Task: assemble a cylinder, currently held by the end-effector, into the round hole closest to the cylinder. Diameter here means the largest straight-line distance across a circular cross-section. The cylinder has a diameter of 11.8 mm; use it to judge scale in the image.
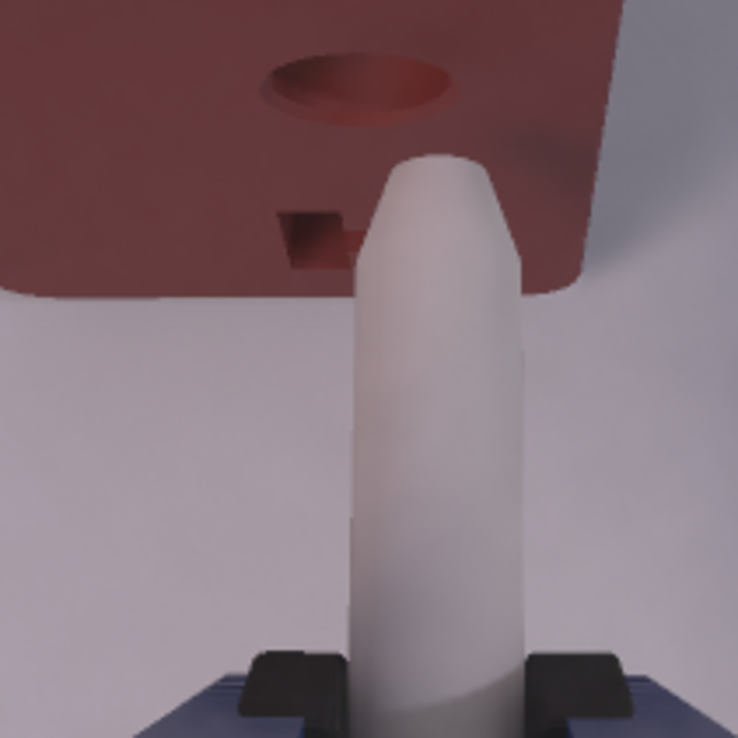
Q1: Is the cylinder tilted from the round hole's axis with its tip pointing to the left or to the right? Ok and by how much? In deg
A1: 0°

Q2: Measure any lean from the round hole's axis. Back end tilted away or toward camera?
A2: toward

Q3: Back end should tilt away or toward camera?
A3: away

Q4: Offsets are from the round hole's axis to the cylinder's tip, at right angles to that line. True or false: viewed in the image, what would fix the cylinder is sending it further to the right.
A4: False

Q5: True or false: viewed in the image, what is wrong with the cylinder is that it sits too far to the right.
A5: True
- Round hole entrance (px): (359,91)
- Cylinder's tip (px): (438,176)
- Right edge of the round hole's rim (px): (449,91)
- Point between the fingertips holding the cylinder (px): (435,709)
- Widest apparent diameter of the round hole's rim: 179 px
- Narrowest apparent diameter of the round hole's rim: 65 px
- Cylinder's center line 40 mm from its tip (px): (435,724)
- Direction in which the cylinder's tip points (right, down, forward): [0.02, -0.94, 0.35]
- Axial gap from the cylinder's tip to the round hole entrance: 0.66 cm
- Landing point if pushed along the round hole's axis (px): (439,90)
